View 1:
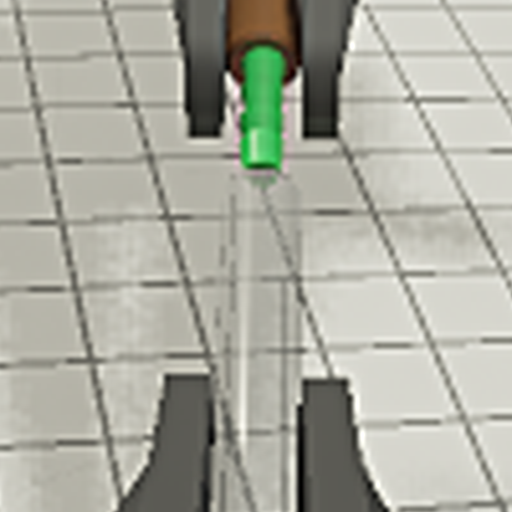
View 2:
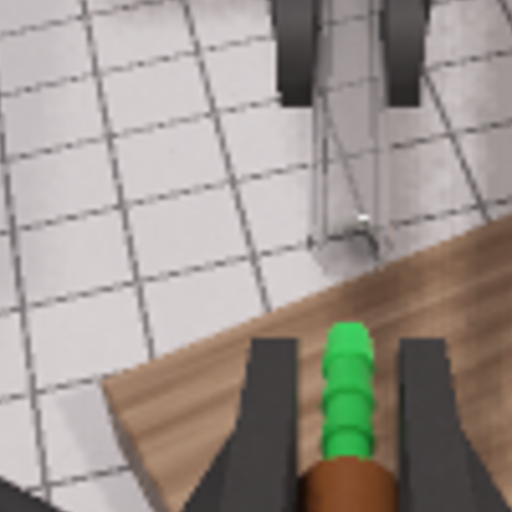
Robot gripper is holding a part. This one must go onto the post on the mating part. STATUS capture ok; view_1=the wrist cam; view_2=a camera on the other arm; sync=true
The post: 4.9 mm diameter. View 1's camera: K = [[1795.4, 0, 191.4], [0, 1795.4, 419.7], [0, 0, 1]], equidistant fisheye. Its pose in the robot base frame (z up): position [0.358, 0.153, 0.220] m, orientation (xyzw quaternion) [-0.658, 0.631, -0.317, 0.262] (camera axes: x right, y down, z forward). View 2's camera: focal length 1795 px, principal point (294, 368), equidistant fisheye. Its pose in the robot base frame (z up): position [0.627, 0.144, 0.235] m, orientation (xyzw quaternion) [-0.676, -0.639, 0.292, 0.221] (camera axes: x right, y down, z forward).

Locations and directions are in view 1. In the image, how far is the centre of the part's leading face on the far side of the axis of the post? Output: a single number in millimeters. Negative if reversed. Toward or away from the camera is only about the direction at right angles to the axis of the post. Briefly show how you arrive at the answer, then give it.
View 1: leading end at (260, 196), post at (261, 174)
View 2: leading end at (349, 248), post at (348, 337)
Let g be the gap along the axis, d the offset away from view 1's camera, and s the offset to the right in view 1
s ≈ 0.0 mm
In view 1 it looks 2.2 mm out along the axis: 0.63 g + 0.77 d = 2.2
In view 2 it looks 8.3 mm out along the axis: 0.65 g - 0.76 d = 8.3
Solving: g = 8.2 mm, d = -3.9 mm
Answer: -3.9

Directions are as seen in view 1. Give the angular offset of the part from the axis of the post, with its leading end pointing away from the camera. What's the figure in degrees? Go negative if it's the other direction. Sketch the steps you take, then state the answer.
Leading end at (260, 196)
30 mm back along its center line: (256, 418)
If it were straight, that would be at (256, 418)
The difference has a component of 0.0 px away from the camera
At about 7.79 px/mm, that's 0.0 / 7.79 = 0.0 mm
Its tail end leans asin(0.0 / 30) = 0° that way
Answer: 0

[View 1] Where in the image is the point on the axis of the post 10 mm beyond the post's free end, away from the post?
(260, 237)

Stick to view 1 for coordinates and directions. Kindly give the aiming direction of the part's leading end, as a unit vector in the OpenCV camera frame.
[0.04, -0.73, 0.68]

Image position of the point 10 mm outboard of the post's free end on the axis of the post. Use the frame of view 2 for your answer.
(349, 269)

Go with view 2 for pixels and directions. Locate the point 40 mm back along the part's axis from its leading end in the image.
(350, 28)

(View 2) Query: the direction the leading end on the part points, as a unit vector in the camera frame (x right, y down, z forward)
[-0.03, 0.67, -0.75]

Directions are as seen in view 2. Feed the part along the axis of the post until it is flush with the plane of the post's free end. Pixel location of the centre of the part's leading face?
(349, 304)

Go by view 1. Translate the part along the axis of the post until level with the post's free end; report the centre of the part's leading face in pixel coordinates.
(261, 144)
